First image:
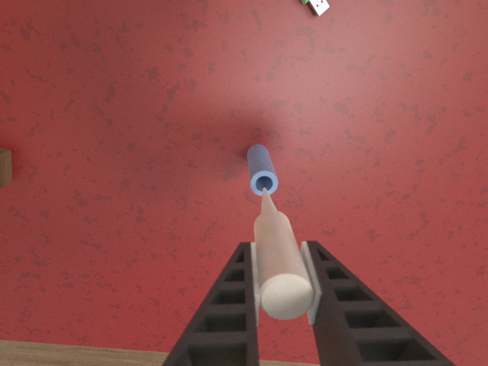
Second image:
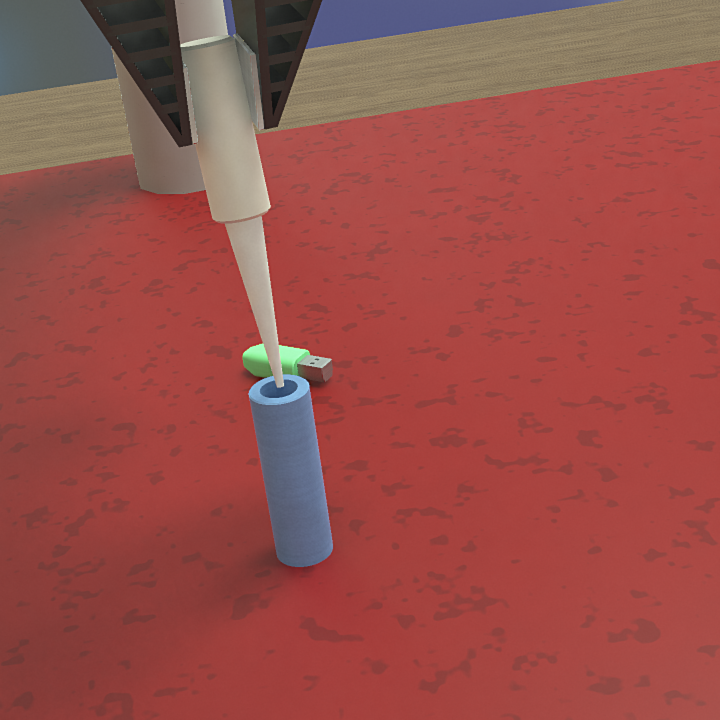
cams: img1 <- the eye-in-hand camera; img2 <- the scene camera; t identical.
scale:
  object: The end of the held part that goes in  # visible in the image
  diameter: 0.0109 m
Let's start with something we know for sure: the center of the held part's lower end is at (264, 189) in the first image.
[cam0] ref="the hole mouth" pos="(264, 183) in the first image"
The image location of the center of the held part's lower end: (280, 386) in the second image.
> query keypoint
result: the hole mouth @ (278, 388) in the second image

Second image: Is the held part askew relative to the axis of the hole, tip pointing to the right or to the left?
Right
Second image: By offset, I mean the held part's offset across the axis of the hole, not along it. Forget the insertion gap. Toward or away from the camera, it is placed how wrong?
Too much toward the camera
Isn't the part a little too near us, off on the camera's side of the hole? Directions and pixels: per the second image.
Yes
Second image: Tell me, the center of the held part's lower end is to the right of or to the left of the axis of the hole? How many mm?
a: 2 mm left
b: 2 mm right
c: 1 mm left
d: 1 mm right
d
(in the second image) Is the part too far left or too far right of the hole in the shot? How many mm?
Right, 1 mm
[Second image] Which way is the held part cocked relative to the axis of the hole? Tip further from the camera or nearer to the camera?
Nearer
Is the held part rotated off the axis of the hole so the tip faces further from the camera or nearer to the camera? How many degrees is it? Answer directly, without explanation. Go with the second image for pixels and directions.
Nearer, 7 degrees
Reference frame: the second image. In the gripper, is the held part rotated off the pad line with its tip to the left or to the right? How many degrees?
Right, 2 degrees
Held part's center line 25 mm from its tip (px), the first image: (267, 203)
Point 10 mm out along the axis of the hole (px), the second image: (274, 359)
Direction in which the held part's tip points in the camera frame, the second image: [0.18, 0.92, 0.35]
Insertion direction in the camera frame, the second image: [0.11, 0.88, 0.46]
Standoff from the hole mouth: 2 mm
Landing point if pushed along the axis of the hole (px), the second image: (281, 392)
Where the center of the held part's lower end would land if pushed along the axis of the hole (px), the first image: (264, 187)
